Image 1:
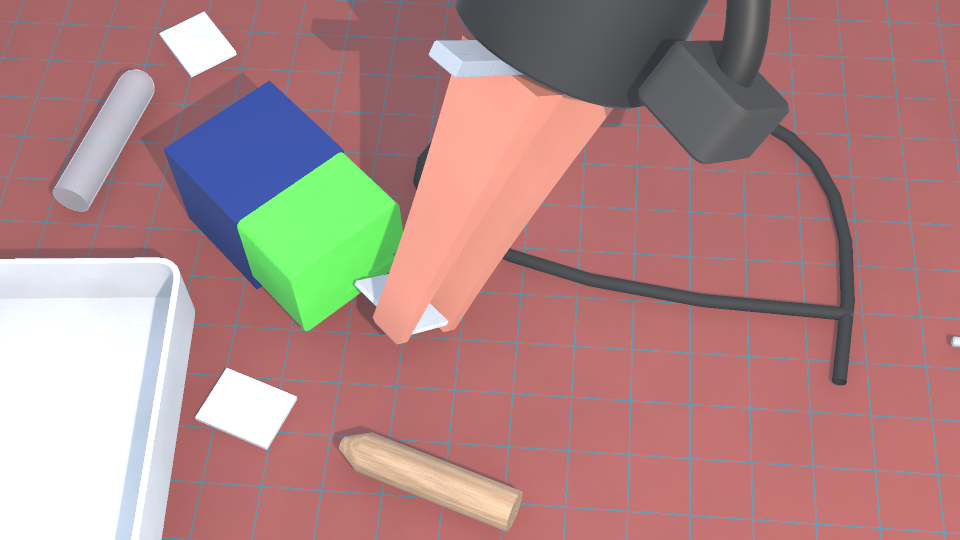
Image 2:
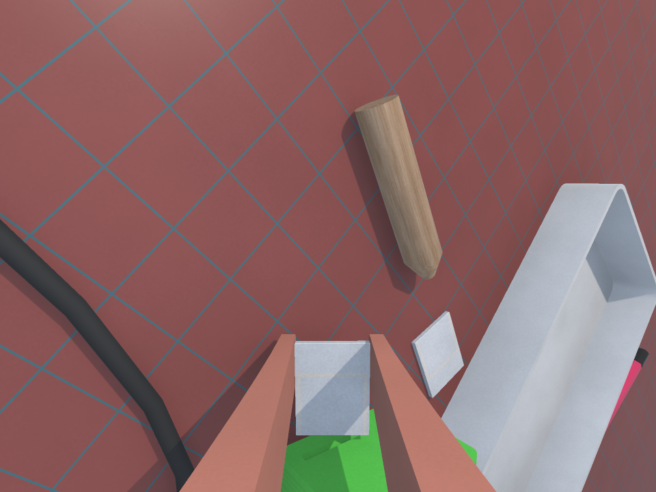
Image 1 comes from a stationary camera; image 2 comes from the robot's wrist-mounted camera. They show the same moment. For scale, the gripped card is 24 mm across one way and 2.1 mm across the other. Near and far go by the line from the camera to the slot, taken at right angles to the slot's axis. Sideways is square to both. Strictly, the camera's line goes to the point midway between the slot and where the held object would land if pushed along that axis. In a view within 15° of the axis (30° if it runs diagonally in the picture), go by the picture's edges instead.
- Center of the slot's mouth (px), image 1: (370,272)
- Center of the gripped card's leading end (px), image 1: (376,277)
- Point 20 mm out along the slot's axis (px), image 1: (402,304)
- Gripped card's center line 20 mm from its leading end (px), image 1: (408,309)
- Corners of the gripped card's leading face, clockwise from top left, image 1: (356,280), (397,271), (395,275), (354,284)
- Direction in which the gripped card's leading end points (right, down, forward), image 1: [-0.66, -0.62, 0.43]
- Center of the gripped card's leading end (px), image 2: (332,433)
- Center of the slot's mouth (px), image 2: (334,442)
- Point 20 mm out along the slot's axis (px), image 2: (334,386)
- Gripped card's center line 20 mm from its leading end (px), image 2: (332,377)
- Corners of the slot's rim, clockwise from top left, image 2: (299,454), (360,426), (367,431), (305,460)
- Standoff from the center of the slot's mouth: 2.9 mm
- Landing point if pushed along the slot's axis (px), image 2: (332,441)
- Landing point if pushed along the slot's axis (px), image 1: (371,273)
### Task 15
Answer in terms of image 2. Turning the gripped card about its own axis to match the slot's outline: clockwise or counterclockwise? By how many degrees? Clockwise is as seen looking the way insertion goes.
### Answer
36° counterclockwise
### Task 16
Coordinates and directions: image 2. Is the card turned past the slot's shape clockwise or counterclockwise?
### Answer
clockwise
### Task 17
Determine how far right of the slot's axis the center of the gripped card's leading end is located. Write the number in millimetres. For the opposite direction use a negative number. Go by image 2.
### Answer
-0.8
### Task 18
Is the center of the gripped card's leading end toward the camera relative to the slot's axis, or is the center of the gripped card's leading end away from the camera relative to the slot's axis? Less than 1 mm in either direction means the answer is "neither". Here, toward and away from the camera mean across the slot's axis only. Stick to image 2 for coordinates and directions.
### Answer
neither
